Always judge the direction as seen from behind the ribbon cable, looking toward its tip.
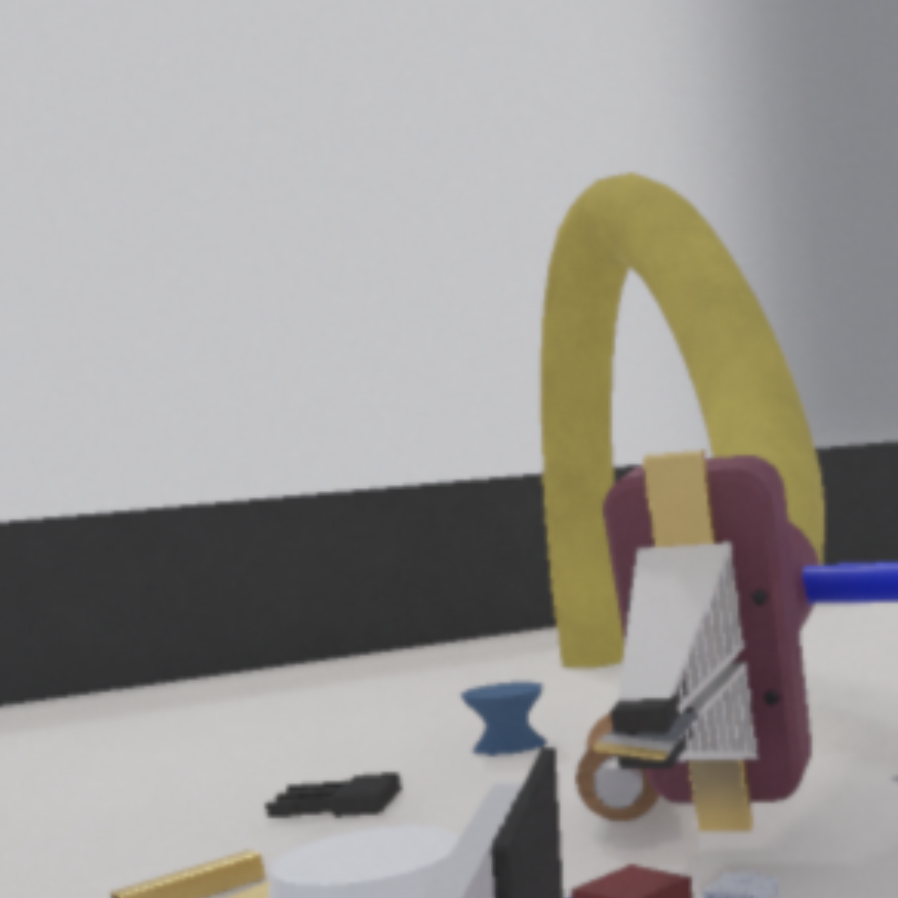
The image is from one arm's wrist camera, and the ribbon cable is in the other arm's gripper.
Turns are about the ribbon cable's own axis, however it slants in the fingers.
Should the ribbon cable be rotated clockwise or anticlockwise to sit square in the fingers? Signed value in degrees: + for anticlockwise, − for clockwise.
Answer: -9

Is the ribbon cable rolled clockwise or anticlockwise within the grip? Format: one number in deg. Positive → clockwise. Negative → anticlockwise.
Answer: -9
